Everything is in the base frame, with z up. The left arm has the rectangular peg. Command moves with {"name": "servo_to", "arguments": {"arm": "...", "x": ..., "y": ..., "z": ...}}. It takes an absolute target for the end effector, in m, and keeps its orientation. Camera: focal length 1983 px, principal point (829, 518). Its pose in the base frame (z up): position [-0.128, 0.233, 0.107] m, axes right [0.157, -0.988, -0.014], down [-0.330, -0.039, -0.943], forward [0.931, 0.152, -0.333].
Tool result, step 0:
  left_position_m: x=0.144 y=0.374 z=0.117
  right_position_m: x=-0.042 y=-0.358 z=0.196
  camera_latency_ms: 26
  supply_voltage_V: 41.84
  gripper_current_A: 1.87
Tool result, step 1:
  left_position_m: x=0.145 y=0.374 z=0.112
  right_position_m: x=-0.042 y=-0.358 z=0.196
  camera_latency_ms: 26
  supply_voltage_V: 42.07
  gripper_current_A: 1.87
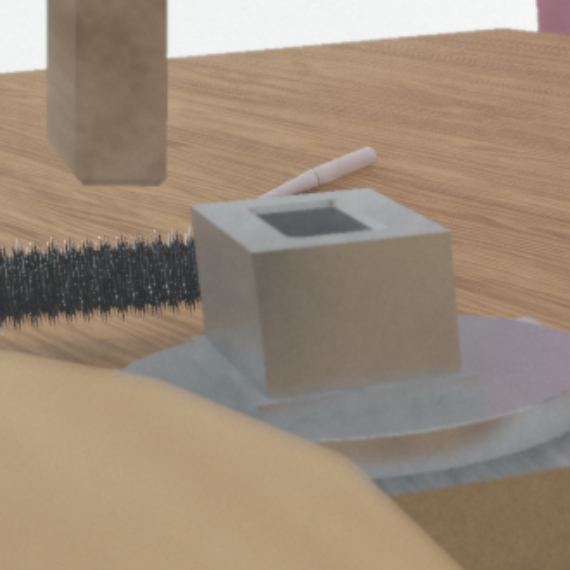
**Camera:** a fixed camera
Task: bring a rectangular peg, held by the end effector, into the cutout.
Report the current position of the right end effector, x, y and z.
x=-0.042 y=-0.358 z=0.196
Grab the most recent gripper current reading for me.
1.87 A
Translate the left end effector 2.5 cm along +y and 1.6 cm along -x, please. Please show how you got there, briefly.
Now at x=0.145 y=0.374 z=0.112
Move by x=-0.016 y=0.025 z=0.000
x: 0.145 - 0.016 = 0.129
y: 0.374 + 0.025 = 0.399
z: 0.112 + 0.000 = 0.112
=> {"name": "servo_to", "arguments": {"arm": "left", "x": 0.129, "y": 0.399, "z": 0.112}}
